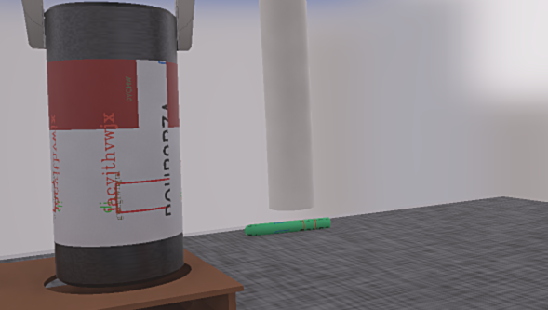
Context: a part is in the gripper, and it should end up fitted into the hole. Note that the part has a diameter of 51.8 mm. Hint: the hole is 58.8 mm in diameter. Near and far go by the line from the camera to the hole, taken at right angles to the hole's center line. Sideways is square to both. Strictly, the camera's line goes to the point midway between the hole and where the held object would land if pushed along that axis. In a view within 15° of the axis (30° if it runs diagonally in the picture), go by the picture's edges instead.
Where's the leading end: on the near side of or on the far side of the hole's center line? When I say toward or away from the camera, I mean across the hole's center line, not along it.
Far side
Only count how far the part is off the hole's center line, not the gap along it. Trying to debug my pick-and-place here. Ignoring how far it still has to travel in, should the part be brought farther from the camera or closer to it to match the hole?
Closer
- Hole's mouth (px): [120, 274]
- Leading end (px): [122, 272]
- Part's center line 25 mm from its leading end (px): [119, 214]
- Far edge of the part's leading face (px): [121, 260]
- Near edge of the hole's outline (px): [121, 292]
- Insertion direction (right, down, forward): [0.02, 1.00, 0.05]
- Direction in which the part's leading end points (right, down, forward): [0.02, 1.00, 0.05]
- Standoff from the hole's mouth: 0.3 mm
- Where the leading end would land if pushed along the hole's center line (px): [122, 273]
